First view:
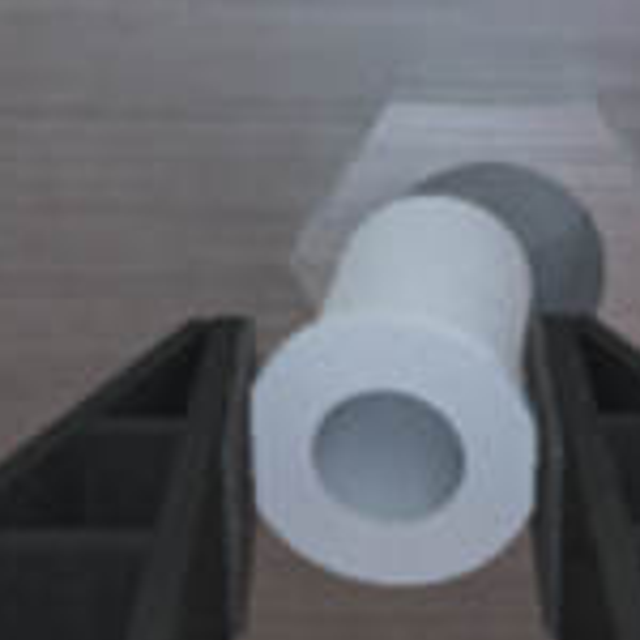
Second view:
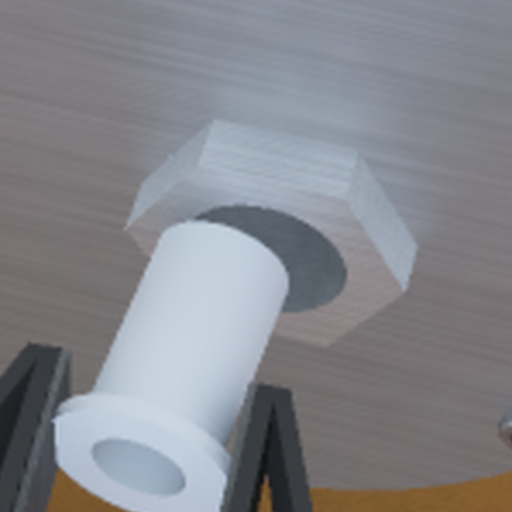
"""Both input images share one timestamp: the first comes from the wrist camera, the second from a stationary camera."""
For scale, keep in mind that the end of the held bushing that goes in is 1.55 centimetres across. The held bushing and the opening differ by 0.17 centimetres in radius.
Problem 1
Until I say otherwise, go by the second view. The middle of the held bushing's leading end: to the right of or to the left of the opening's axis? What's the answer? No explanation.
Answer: left

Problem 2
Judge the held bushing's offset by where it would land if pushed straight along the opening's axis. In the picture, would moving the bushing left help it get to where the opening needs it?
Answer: No

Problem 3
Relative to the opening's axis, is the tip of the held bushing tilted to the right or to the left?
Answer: right
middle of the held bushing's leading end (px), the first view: [435, 284]
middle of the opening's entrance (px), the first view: [489, 272]
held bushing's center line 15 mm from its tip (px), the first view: [411, 372]
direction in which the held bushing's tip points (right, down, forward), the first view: [0.14, -0.48, 0.86]
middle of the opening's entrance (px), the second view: [264, 260]
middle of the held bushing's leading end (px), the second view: [223, 266]
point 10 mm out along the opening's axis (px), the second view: [242, 330]
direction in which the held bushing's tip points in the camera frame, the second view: [0.31, -0.78, 0.54]
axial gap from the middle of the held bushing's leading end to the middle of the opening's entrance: 2 mm
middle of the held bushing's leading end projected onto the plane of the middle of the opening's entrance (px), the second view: [227, 253]
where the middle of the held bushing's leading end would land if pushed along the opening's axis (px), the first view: [436, 275]
